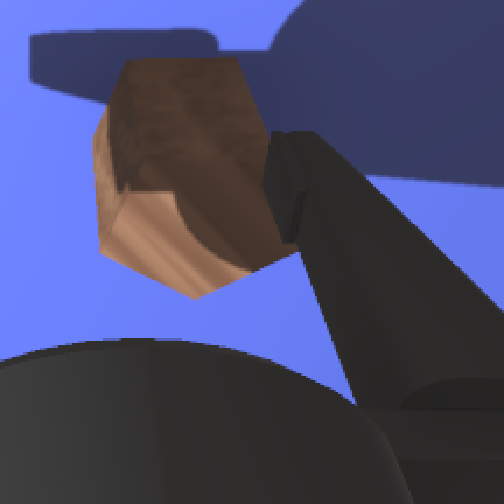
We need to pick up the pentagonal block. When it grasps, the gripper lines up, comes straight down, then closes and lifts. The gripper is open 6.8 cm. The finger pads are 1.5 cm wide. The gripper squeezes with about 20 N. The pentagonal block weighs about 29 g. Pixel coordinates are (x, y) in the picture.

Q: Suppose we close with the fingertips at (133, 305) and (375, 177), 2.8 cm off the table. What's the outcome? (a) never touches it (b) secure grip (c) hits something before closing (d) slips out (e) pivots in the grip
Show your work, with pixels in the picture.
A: Way in: clear.
The fingers overlap it by 0.8 cm from their tips.
Width at the pads: 3.0 cm
Once gripped, the pads press on it about 20° from head-on.
Weight: about 29 g
Center of mass: (188, 167), 1.7 cm horizontally from the middle of where it's gripped
The pads can hold that.
Answer: b
